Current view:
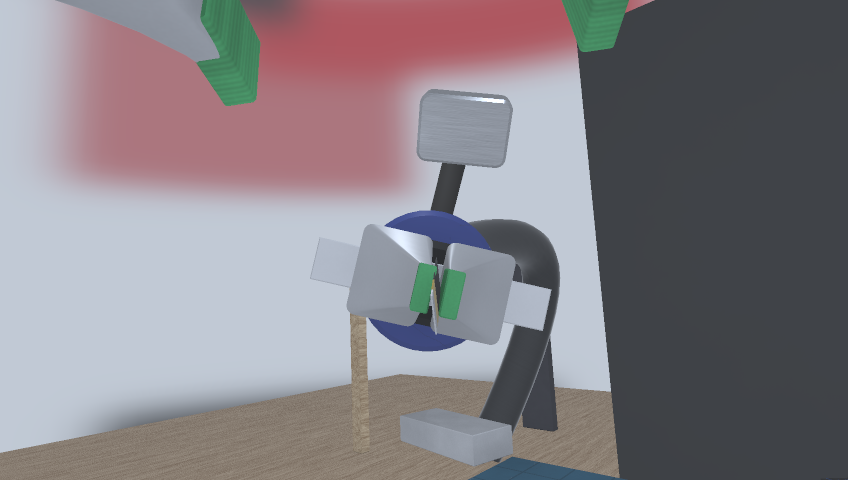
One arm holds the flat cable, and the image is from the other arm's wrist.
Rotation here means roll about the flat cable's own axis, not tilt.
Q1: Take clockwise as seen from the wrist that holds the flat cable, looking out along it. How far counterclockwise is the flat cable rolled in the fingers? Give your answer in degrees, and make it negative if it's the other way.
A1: -19

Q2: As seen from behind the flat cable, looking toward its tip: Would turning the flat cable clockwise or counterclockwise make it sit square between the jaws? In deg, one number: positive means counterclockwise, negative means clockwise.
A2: 19

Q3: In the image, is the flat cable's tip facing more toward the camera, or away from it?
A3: Toward

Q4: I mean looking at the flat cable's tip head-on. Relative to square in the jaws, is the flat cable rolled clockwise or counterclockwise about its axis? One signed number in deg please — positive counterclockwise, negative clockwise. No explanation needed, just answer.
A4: 19

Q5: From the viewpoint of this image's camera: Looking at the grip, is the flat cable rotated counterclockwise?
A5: Yes
